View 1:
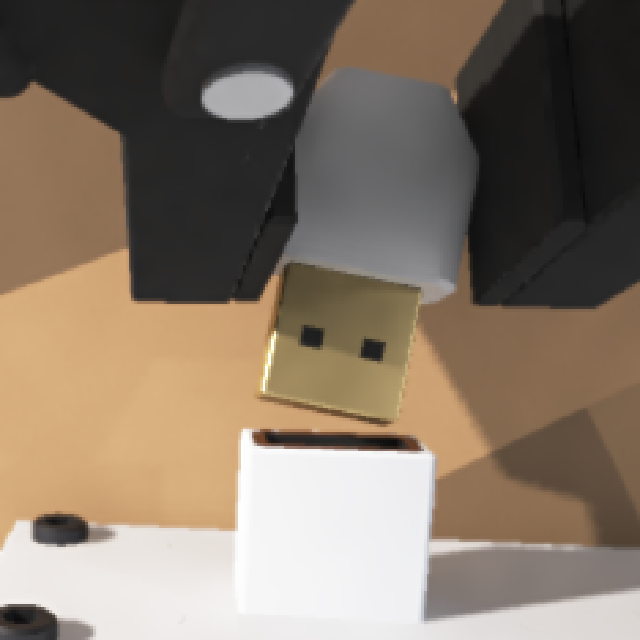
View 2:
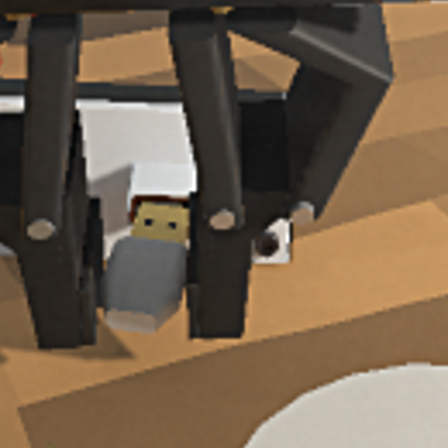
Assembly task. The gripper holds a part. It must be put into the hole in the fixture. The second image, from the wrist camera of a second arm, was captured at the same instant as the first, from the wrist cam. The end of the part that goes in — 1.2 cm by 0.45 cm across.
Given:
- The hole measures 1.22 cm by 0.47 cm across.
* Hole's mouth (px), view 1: (334, 440)
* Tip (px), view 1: (324, 410)
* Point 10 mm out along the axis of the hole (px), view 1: (341, 329)
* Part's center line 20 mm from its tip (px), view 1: (367, 193)
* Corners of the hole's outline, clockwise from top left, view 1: (263, 432), (399, 437), (410, 449), (267, 444)
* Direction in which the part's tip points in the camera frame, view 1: [-0.22, 0.97, -0.09]
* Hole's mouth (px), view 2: (161, 210)
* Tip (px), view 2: (166, 212)
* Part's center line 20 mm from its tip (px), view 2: (143, 282)
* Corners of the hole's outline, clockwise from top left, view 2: (135, 199), (188, 201), (187, 221), (134, 219)
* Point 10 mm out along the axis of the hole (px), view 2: (159, 232)
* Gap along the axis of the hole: 3 mm
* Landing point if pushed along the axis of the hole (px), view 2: (167, 206)
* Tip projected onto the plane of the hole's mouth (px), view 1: (322, 442)
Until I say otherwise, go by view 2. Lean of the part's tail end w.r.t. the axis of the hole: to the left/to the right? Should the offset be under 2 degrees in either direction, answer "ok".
Left
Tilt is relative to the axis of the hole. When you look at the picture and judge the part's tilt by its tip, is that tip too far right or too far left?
The tip is too far right.
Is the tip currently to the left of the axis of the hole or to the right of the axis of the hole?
Right
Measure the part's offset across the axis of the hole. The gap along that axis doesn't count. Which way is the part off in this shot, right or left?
It's off to the right.
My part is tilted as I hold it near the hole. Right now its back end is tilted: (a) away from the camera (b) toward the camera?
a
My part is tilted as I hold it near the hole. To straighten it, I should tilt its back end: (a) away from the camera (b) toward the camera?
b
